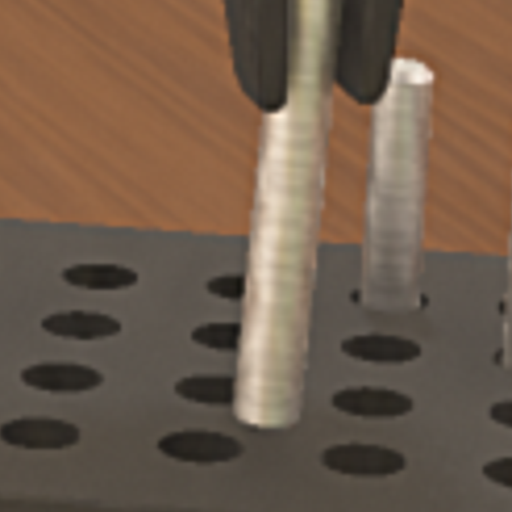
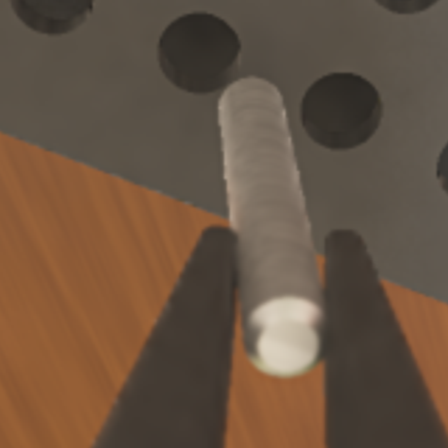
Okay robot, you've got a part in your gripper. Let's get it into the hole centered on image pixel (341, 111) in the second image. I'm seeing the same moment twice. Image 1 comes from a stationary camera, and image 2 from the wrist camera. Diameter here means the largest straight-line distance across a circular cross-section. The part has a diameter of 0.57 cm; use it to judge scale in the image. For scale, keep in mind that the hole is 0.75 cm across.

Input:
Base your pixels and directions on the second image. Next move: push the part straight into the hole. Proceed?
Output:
Not yet. Swing the part's rear end 2.7 deg left, pivoting on its tip. Move the part 8.0 mm right and 2.7 mm away from the camera. Then push it straight in.
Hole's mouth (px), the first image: (362, 459)
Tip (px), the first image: (265, 424)
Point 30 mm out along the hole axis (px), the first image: (382, 120)
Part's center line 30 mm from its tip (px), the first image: (299, 83)
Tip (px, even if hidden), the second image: (250, 104)
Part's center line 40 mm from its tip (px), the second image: (285, 323)
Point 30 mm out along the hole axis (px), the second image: (367, 256)
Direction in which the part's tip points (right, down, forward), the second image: [-0.07, -0.49, 0.87]
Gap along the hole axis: 3.1 mm
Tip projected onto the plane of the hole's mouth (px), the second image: (250, 92)
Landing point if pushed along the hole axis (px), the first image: (263, 458)
